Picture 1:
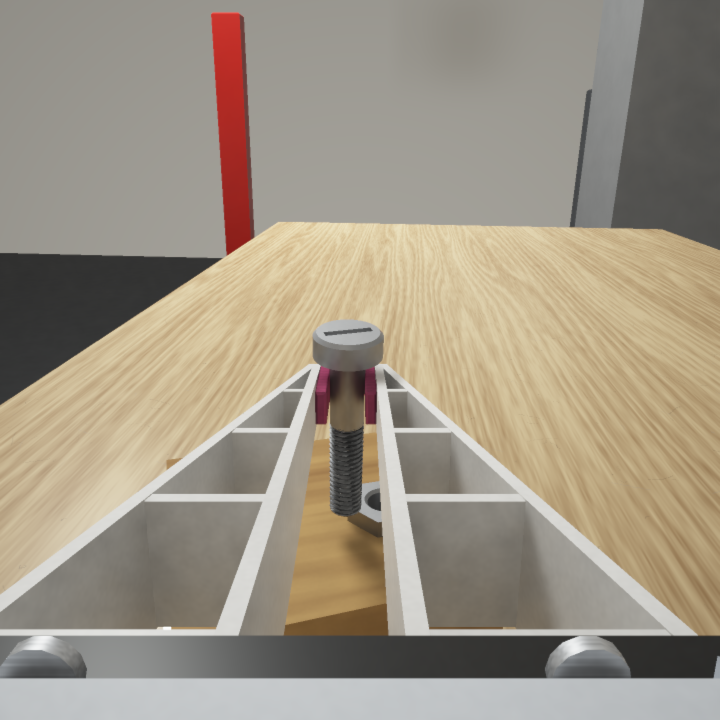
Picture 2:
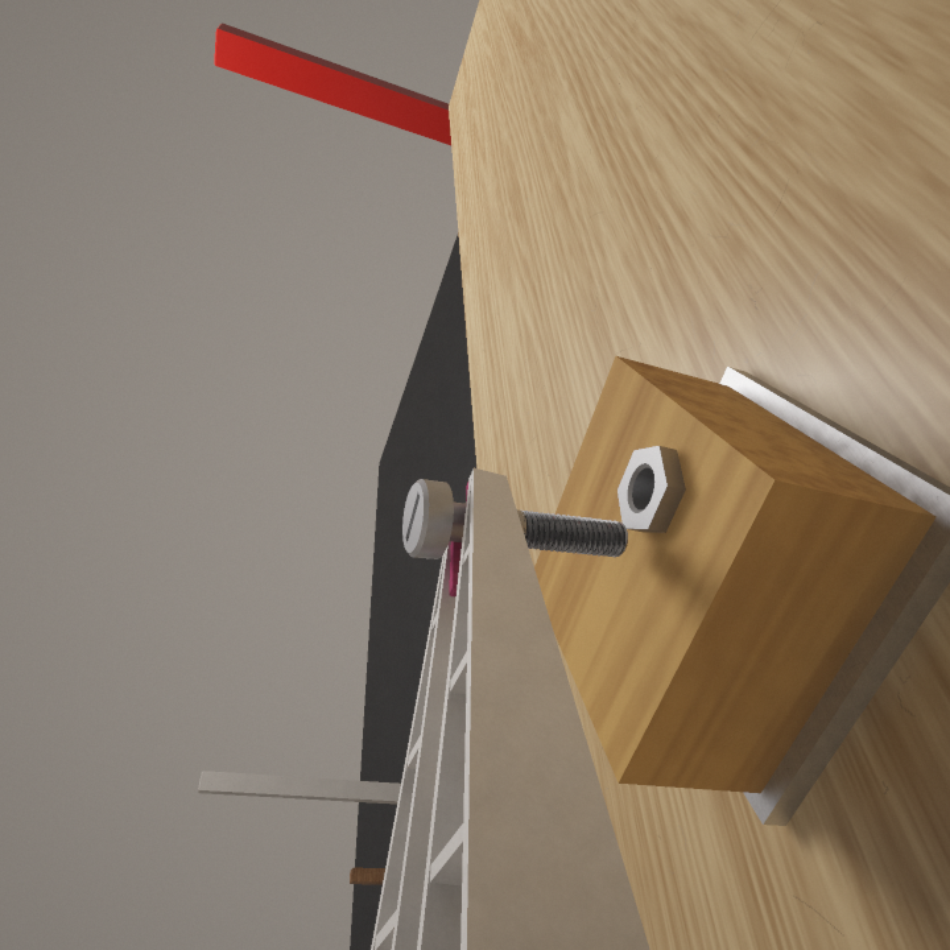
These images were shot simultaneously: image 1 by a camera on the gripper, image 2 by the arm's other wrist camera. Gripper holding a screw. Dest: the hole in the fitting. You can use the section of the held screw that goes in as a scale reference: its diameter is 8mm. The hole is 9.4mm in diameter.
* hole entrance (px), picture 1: [385, 499]
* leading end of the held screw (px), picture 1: [345, 507]
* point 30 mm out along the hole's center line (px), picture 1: [388, 391]
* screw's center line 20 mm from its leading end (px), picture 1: [346, 438]
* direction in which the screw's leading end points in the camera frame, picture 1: [-0.02, 0.90, 0.44]
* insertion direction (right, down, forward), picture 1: [-0.01, 0.94, 0.34]
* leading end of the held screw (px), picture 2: [618, 539]
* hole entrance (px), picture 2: [640, 488]
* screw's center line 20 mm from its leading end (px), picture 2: [536, 530]
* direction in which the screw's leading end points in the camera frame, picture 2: [0.93, 0.12, 0.36]
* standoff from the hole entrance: 2 mm
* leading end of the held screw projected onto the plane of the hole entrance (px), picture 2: [625, 540]
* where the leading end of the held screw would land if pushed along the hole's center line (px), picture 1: [345, 513]

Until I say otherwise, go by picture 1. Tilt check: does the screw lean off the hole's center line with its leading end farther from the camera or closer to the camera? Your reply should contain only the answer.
farther

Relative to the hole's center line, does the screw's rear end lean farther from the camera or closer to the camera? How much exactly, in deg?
6° closer

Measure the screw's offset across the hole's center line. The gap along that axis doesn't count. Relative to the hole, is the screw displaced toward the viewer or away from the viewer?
Toward the viewer

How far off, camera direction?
7 mm too close to the camera.

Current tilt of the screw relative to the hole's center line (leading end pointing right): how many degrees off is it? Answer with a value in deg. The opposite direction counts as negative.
-1

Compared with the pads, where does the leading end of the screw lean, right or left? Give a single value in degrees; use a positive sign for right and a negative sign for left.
-1

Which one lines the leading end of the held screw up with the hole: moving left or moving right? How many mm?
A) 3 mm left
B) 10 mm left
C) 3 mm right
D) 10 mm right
D

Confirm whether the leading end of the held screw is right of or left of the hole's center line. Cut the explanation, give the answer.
left

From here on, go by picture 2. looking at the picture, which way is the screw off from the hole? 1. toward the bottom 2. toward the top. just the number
1

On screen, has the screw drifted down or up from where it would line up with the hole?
Down

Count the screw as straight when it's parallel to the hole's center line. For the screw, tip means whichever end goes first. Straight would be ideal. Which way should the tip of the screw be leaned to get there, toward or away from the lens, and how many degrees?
Toward the lens, 5°

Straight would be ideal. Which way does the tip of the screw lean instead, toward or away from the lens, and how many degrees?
Away from the lens, 5°
